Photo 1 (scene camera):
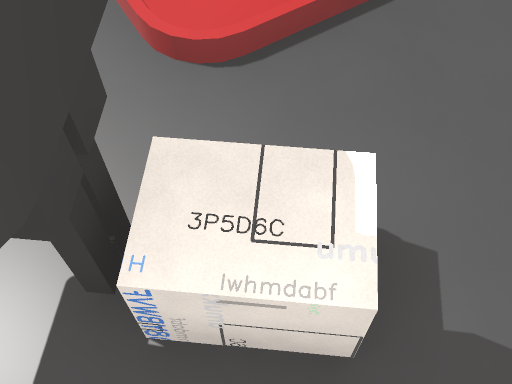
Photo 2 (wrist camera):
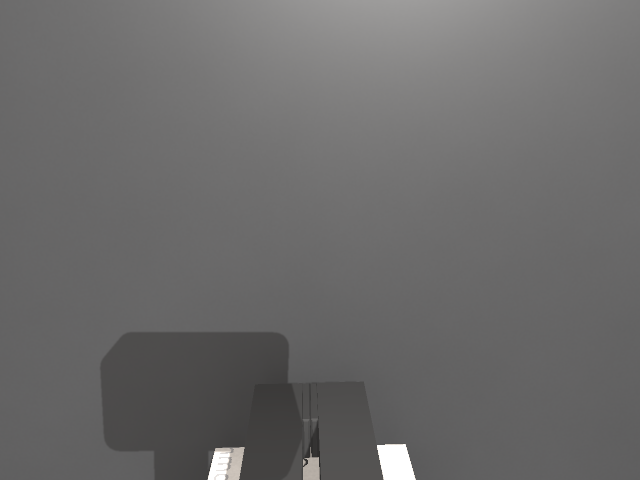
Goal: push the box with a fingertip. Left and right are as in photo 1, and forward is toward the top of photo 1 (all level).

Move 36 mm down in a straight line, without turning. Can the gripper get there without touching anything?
No
